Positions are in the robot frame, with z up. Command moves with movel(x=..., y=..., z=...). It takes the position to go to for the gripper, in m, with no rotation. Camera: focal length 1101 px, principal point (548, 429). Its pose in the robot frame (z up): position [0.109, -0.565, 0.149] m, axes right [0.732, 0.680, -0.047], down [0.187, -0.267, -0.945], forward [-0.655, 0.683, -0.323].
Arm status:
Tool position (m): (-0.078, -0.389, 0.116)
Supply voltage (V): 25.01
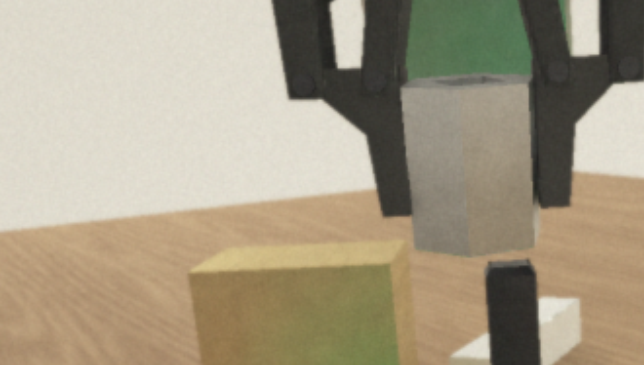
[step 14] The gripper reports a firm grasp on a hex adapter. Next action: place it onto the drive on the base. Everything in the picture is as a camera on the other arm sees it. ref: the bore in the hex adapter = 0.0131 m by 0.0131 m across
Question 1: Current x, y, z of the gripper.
(-0.078, -0.389, 0.116)
